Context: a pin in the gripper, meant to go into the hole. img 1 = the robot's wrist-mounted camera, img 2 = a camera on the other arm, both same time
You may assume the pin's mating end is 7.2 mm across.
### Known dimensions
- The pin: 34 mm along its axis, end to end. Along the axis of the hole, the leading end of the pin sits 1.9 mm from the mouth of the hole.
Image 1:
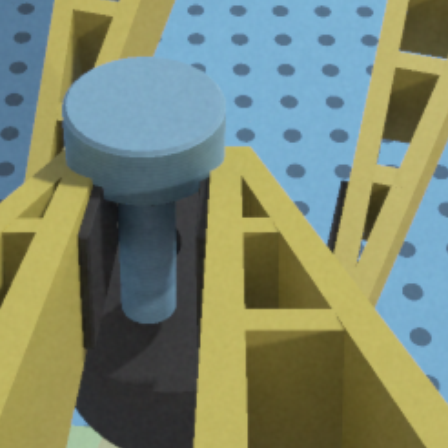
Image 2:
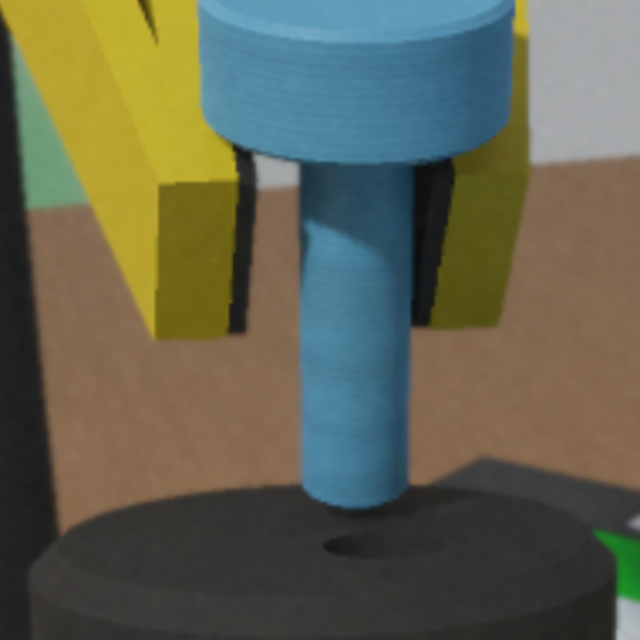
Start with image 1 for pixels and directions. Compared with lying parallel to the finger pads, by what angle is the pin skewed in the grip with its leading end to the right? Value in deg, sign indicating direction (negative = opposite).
-2
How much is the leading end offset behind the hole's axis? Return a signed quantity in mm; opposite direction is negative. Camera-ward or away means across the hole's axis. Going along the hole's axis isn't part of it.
-10.2
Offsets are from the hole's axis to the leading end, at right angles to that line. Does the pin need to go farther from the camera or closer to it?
Farther from the camera, by 10.2 mm.
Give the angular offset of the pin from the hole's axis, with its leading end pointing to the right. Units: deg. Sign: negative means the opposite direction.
-5
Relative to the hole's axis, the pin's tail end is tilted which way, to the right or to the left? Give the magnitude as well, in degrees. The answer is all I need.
5° right
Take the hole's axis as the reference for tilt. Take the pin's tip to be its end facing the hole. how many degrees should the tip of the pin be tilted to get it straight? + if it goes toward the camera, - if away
-17°
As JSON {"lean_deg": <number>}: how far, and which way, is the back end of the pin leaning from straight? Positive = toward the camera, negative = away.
{"lean_deg": -17}
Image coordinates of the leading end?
(148, 305)
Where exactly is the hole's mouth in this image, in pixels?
(153, 242)
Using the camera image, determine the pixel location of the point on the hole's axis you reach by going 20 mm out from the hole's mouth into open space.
(143, 165)
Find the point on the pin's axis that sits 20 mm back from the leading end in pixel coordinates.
(146, 191)
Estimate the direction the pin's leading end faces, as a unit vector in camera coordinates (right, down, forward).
[0.00, 0.78, 0.62]
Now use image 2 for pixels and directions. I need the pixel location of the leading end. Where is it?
(355, 485)
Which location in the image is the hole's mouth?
(383, 545)
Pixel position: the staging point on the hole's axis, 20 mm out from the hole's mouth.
(377, 225)
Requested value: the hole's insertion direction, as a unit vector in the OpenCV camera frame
[0.01, 0.96, 0.26]
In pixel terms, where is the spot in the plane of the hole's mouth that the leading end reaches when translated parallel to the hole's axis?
(355, 512)
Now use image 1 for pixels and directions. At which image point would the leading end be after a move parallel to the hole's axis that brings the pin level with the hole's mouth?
(149, 311)
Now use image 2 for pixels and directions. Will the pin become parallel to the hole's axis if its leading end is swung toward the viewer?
yes
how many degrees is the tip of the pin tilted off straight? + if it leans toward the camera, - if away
-18°
